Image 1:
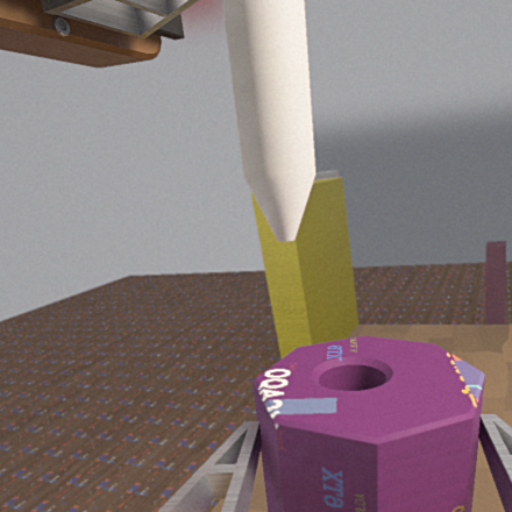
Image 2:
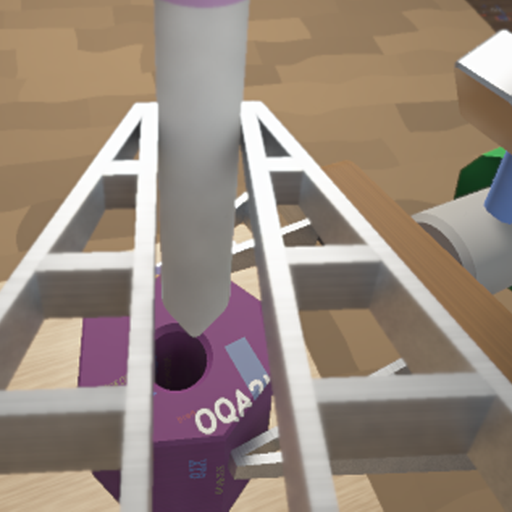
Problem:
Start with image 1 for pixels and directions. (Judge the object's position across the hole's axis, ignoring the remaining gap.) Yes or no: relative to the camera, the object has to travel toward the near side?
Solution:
Yes
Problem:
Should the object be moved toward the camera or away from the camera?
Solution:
toward the camera
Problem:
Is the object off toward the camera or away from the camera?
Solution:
away from the camera
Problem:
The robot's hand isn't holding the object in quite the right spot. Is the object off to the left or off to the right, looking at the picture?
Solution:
It's off to the left.
